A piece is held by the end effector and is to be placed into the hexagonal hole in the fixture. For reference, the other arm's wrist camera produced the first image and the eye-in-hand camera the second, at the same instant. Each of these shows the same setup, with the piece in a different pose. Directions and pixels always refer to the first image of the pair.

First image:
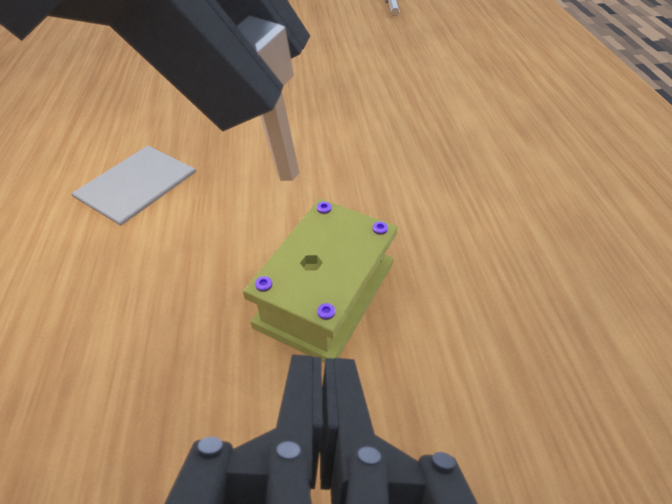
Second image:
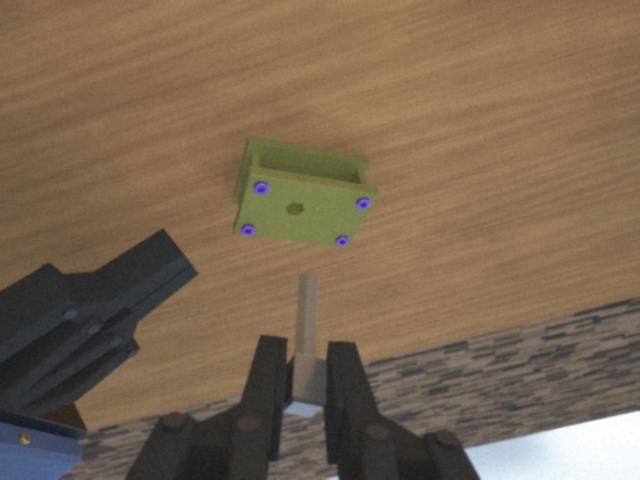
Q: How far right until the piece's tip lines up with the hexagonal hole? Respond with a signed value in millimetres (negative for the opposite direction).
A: 5.6
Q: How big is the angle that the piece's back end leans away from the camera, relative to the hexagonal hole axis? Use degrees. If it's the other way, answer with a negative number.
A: -7.9

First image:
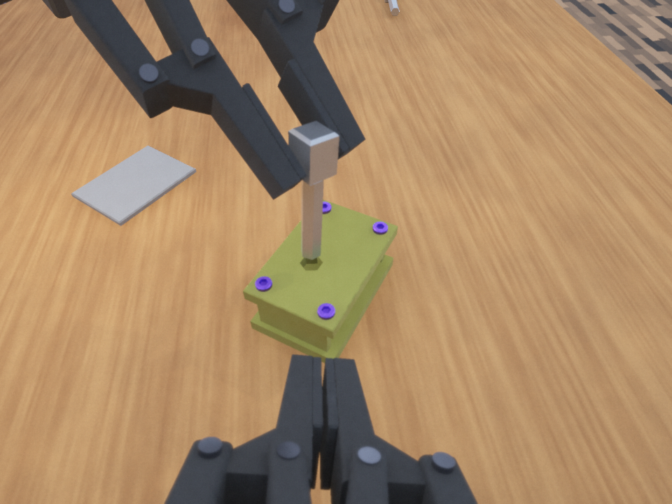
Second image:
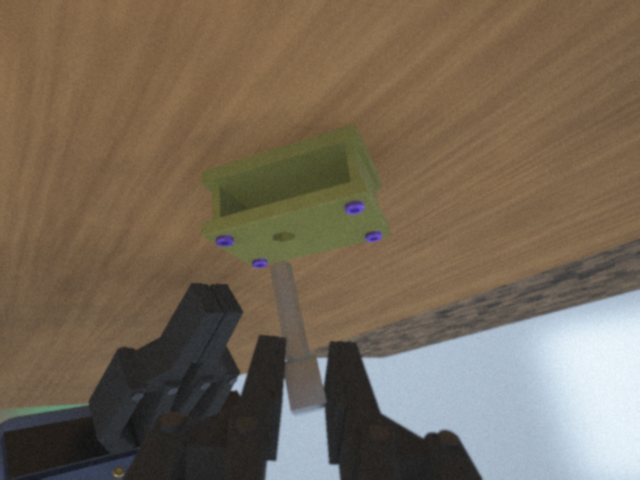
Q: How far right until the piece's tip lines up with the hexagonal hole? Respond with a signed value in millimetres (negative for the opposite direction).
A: 0.0
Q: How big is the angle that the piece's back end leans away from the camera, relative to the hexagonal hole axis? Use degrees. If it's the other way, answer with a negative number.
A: 5.8

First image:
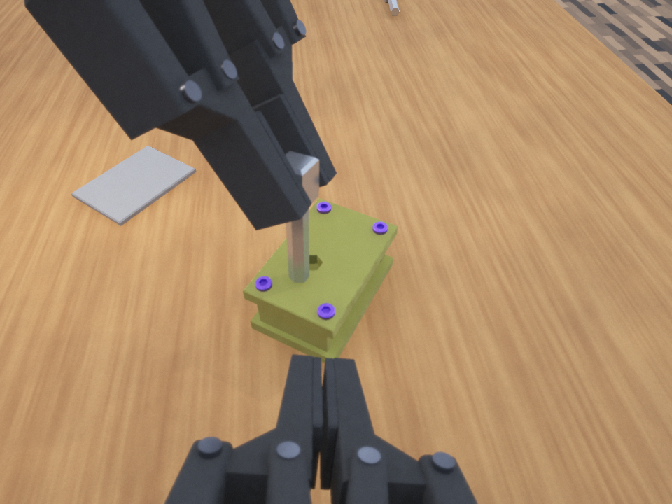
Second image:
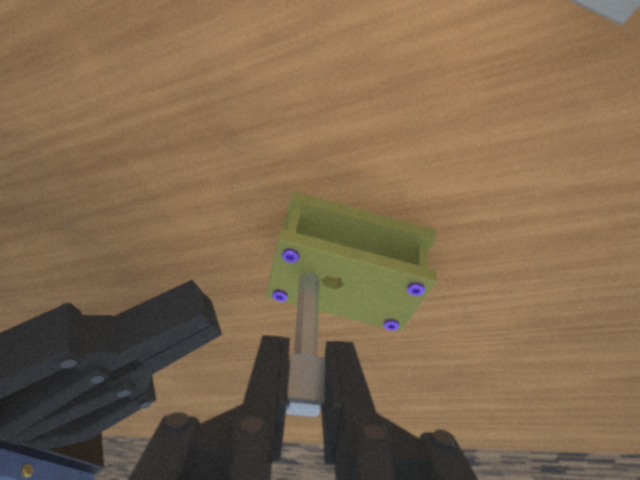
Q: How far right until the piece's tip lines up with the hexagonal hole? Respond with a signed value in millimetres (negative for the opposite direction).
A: 4.9
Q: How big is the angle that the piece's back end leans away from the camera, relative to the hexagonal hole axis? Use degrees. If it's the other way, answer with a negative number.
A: 7.6

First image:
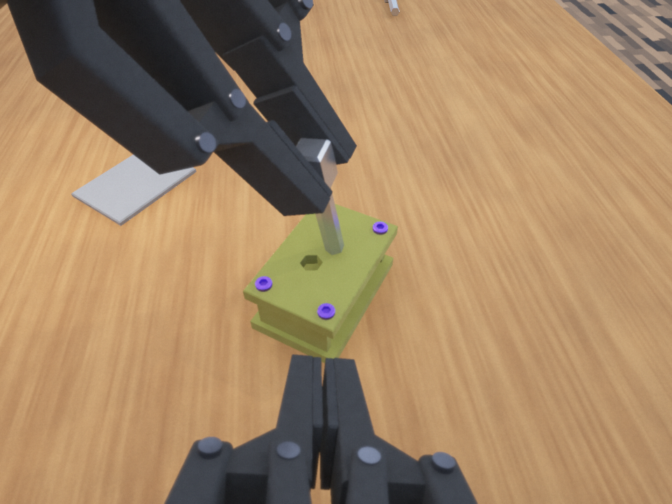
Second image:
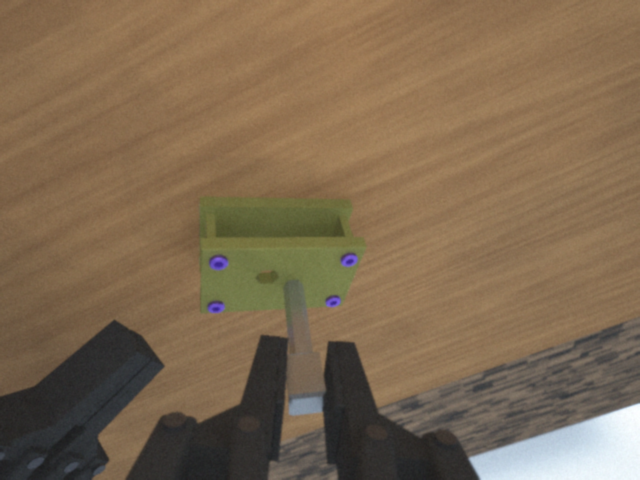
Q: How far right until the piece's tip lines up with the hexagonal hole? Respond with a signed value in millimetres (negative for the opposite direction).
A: -9.1
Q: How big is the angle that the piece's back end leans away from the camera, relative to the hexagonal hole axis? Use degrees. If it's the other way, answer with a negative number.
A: -0.7

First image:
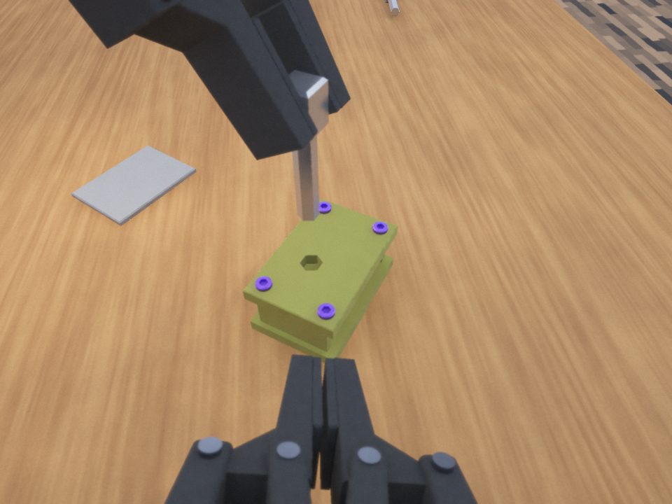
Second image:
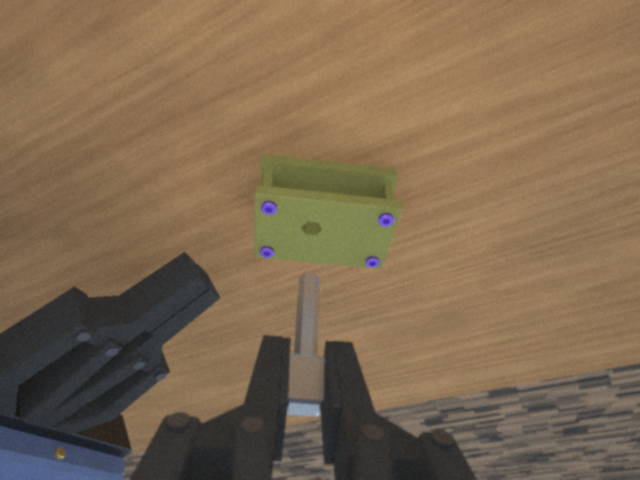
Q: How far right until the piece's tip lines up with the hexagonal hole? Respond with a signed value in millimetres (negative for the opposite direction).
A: 0.0
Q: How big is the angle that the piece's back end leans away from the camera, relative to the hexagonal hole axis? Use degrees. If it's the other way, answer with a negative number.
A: 0.0

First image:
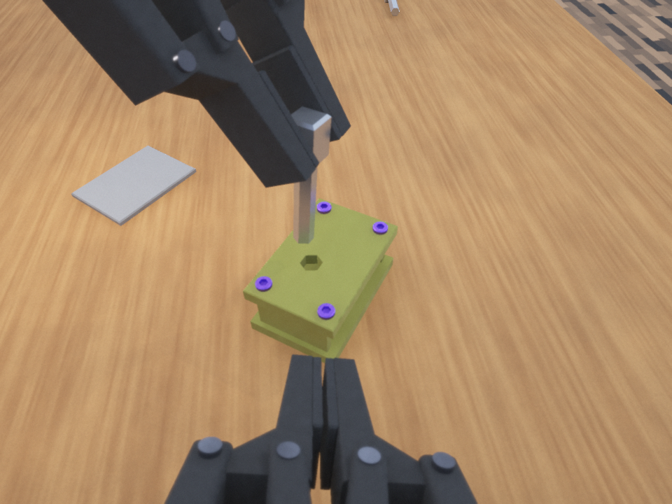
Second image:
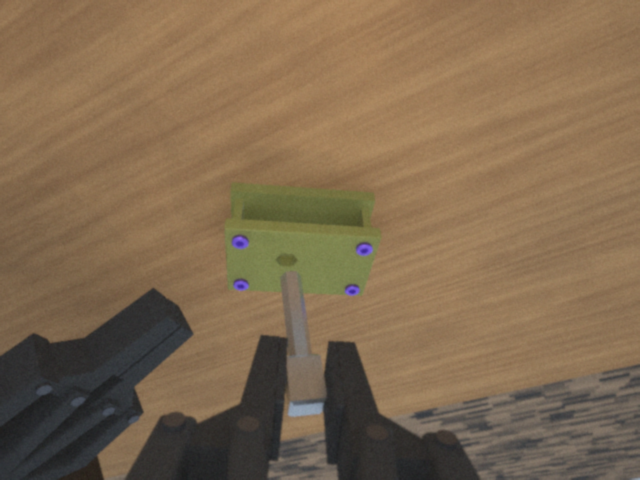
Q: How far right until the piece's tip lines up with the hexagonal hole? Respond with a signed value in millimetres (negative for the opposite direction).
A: 2.3
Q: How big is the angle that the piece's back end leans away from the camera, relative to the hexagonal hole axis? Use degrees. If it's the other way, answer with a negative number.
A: 5.2
